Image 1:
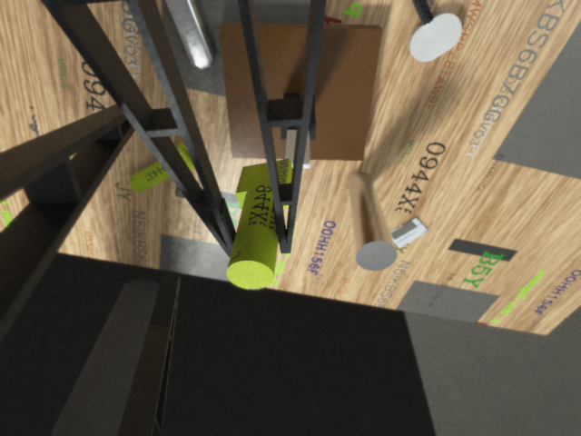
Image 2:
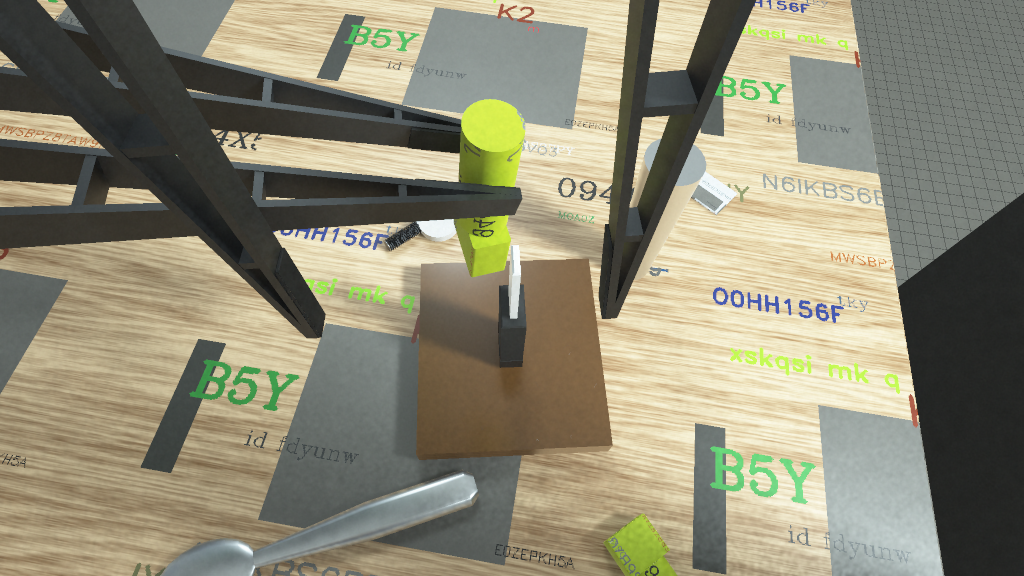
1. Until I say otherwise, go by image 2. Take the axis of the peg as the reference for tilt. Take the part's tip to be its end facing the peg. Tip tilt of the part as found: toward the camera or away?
As found, the tip is tilted 2° away from the camera.
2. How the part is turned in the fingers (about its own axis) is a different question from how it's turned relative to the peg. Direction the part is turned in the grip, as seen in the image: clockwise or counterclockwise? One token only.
counterclockwise
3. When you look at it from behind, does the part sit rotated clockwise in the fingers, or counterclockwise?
counterclockwise
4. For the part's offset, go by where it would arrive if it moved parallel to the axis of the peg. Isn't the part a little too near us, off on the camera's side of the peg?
Yes
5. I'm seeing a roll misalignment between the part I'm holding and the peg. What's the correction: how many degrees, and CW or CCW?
15° CW
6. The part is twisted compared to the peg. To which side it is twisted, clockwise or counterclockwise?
Counterclockwise
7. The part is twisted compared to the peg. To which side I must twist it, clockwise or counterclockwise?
Clockwise
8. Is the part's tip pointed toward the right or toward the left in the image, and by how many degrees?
Toward the left, 5°
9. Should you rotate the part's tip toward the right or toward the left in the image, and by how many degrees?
Toward the right, 5°
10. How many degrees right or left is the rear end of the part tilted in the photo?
5° right.
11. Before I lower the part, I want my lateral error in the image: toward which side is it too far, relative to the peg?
The left.
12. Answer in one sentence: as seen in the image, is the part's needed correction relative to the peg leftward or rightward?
Its needed correction is rightward.
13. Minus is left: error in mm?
-12.6 mm
